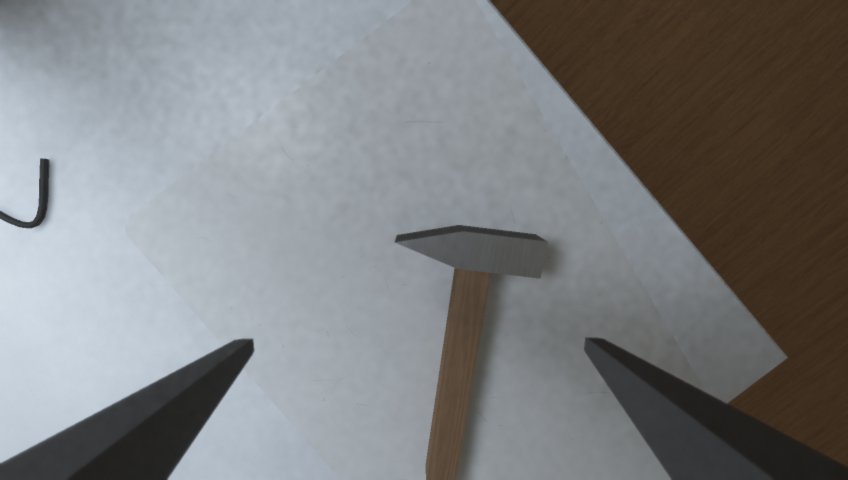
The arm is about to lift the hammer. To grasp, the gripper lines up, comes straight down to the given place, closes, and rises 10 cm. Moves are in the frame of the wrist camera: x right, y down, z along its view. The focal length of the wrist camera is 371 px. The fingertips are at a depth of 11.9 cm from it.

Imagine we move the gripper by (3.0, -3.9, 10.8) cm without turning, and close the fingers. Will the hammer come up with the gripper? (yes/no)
no

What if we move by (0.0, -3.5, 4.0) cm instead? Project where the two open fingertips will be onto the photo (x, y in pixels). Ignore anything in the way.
(297, 236) and (544, 236)

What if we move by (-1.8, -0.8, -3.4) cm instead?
(103, 352) and (570, 350)

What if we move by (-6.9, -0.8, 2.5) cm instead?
(106, 306) and (380, 306)

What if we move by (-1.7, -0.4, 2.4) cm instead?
(238, 317) and (514, 316)

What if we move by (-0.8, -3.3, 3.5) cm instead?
(274, 240) and (529, 240)

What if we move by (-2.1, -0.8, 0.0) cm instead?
(187, 321) and (518, 320)

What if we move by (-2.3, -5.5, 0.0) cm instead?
(182, 172) and (513, 173)

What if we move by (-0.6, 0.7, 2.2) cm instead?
(264, 346) and (544, 345)
